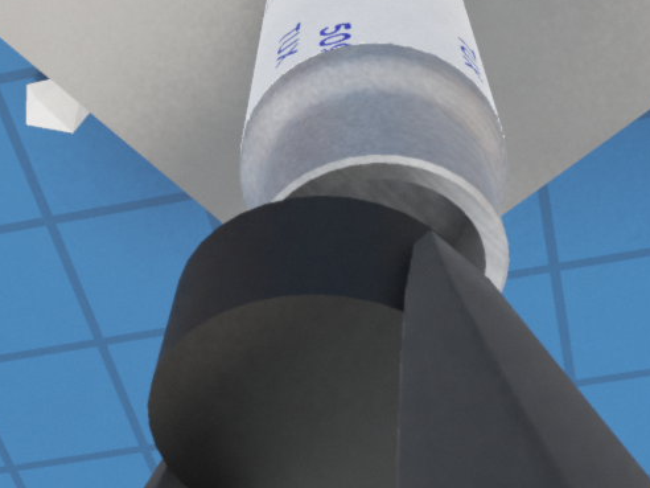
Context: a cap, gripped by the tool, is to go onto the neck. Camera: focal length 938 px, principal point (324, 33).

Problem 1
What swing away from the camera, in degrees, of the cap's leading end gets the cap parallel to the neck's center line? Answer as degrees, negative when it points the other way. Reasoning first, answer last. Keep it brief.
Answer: Leading end at (328, 317)
10 mm back along its center line: (324, 378)
If it were straight, that would be at (327, 375)
The difference has a component of 2.9 px away from the camera
At about 6.18 px/mm, that's 2.9 / 6.18 = 0.5 mm
Its rear end leans asin(0.5 / 10) = 3° that way, so its leading end points toward the camera
Final answer: 3

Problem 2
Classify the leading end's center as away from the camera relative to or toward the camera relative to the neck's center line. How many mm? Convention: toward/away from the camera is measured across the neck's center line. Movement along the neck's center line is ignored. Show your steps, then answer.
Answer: Leading end at (328, 317), neck at (378, 268)
Gap along the axis ≈ 7.8 mm
Pushed straight on, it lands at (328, 278)
Its miss has a component of 9.0 px away from the camera
Scale that way ≈ 5.77 px/mm
Offset = 9.0 / 5.77 = 1.6 mm
Final answer: away, 1.6 mm

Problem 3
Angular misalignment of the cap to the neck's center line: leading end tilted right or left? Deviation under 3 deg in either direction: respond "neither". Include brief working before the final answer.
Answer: Leading end at (328, 317)
10 mm back along its center line: (324, 378)
If it were straight, that would be at (327, 375)
The difference has a component of 3.0 px left
At about 8.21 px/mm, that's 3.0 / 8.21 = 0.4 mm
Its rear end leans asin(0.4 / 10) = 2° that way, so its leading end points right
Final answer: neither

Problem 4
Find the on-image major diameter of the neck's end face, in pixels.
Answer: 250 px

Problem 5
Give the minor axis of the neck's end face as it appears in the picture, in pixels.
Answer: 199 px

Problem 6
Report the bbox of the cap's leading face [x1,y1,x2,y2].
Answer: [176, 194, 483, 424]

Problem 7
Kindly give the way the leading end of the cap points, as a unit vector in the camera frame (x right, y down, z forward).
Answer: [0.05, -0.47, 0.88]

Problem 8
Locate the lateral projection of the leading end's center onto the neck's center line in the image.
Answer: (381, 307)

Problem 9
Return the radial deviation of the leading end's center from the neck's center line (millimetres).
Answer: 7.1 mm

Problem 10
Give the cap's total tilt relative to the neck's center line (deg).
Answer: 3 deg
